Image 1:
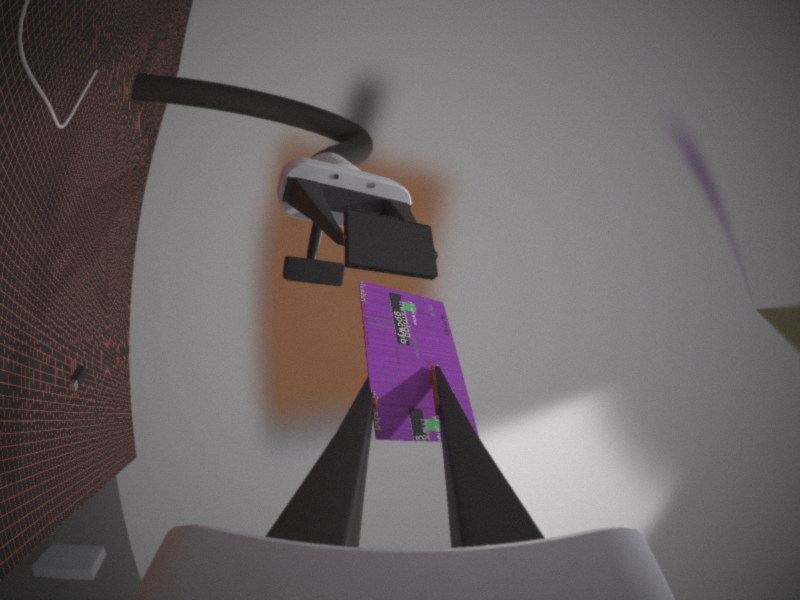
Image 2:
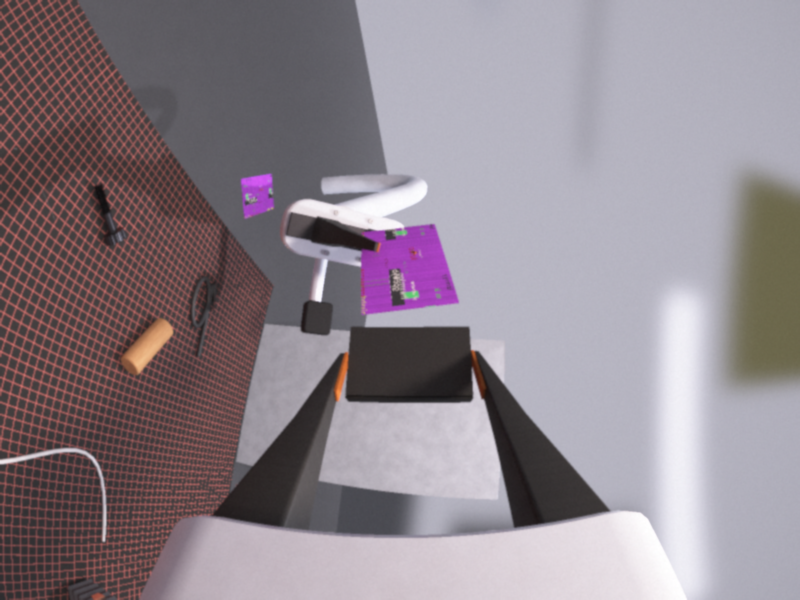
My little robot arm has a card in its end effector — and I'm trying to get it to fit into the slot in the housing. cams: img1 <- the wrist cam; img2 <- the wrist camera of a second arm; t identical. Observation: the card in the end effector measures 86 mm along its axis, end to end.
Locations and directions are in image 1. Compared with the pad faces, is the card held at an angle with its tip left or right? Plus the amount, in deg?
Left, 9°
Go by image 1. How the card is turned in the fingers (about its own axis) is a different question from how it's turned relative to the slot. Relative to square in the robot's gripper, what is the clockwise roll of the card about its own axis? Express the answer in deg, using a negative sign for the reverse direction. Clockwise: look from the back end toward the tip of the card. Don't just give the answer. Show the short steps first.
Across its tip, its midline runs from x=361, y=281 to x=440, y=301
Square in the fingers, that would run from x=357, y=297 to x=447, y=286
So it's rolled about 30° clockwise
Answer: +30
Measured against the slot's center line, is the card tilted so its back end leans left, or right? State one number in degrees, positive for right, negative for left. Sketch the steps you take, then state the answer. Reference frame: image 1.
Tip at x=403, y=291
50 mm back along its center line: x=418, y=370
If it were straight, that would be at x=412, y=381
The difference has a component of 7.0 px right
At about 2.01 px/mm, that's 7.0 / 2.01 = 3.5 mm
Its back end leans asin(3.5 / 50) = 4° that way, so its tip points left
Answer: +4
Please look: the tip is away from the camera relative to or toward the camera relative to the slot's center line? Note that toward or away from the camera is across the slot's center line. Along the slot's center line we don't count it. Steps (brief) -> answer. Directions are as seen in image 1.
Image 1: tip at x=403, y=291, slot at x=394, y=272
Image 2: tip at x=410, y=308, slot at x=410, y=329
Let g be the gap along the axis, d the offset away from image 1's camera, and s the offset to the right in image 1
s ≈ 4.1 mm
In image 1 it looks 11.4 mm out along the axis: 0.91 g + 0.41 d = 11.4
In image 2 it looks 0.2 mm across the axis (right is positive): 0.5 d + 0.87 s = 0.2
Solving: g = 15.6 mm, d = -6.7 mm
Answer: Toward
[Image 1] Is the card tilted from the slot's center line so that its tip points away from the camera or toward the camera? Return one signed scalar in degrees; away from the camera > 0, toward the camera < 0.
+20
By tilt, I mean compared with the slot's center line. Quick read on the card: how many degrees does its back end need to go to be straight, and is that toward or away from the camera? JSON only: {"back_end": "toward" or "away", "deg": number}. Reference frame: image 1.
{"back_end": "away", "deg": 20}
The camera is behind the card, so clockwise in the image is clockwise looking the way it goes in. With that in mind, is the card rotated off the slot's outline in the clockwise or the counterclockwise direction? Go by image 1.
It's rotated off in the clockwise direction.
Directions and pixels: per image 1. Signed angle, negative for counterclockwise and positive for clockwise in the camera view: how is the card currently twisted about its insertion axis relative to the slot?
2°
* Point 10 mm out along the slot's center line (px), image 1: x=395, y=287
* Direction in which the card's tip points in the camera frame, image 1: [-0.14, -0.76, 0.64]
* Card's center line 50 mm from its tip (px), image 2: x=402, y=256
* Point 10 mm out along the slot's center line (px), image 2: x=410, y=311
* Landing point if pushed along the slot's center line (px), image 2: x=410, y=335
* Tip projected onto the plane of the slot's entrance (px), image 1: x=400, y=266
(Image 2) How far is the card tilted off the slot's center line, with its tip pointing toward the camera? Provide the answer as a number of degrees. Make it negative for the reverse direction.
+20
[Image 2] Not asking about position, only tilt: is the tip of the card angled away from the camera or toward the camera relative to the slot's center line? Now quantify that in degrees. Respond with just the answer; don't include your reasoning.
Toward, 20°
